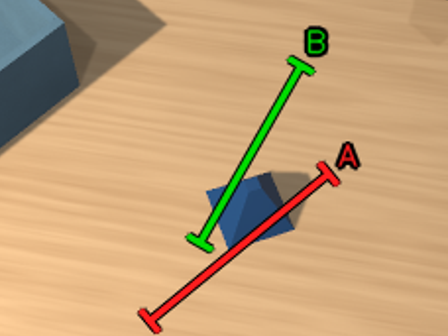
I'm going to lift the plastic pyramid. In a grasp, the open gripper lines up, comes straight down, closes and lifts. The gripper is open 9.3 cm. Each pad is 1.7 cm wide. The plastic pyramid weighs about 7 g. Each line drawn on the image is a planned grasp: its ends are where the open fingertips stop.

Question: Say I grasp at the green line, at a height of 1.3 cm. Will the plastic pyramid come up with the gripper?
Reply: No
